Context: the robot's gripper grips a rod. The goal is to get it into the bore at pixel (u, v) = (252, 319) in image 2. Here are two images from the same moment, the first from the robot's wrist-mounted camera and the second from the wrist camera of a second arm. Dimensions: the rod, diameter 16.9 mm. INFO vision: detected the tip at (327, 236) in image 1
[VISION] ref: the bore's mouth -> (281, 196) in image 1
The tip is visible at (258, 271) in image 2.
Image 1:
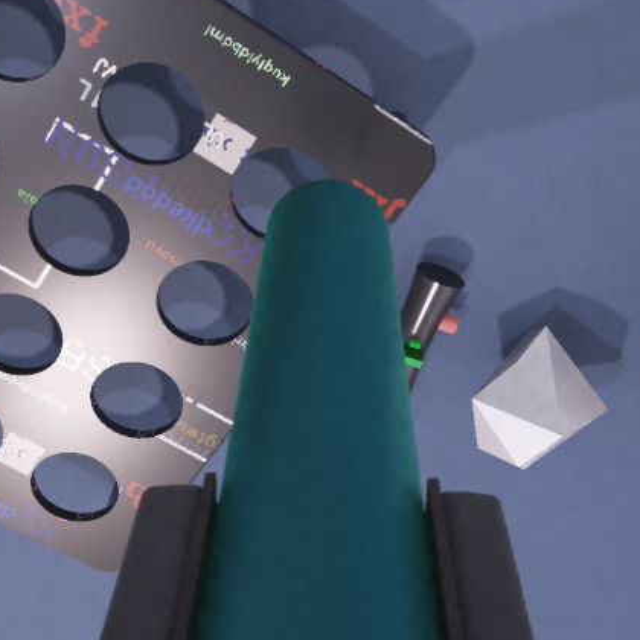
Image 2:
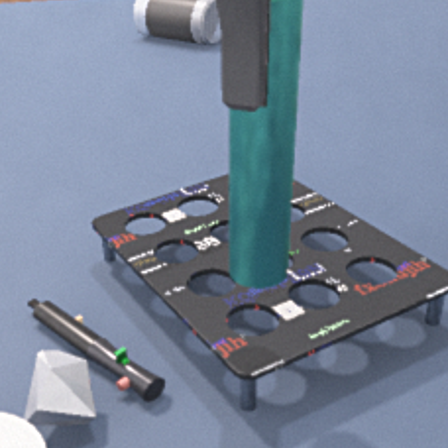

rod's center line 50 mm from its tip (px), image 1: (321, 477)
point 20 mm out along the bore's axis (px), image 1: (273, 250)
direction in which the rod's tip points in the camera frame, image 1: [0.01, -0.41, 0.91]
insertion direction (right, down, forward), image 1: [0.02, -0.42, 0.91]
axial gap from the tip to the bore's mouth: 25.2 mm
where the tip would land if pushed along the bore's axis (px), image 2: (257, 337)
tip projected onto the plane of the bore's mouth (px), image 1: (330, 169)

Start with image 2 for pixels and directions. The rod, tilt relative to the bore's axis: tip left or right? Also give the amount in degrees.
left, 0.7°

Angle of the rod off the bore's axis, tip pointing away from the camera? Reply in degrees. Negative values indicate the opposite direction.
0.7

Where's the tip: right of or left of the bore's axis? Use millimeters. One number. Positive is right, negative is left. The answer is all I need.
1.6

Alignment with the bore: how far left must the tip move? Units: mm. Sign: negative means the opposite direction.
1.6

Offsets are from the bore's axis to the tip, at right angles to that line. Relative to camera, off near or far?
Near

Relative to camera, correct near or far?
Far

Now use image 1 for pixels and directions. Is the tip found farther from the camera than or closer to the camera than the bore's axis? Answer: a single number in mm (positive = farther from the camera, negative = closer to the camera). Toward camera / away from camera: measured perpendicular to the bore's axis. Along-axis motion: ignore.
-5.5

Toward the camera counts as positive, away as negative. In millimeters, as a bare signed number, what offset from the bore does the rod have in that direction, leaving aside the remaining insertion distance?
5.5
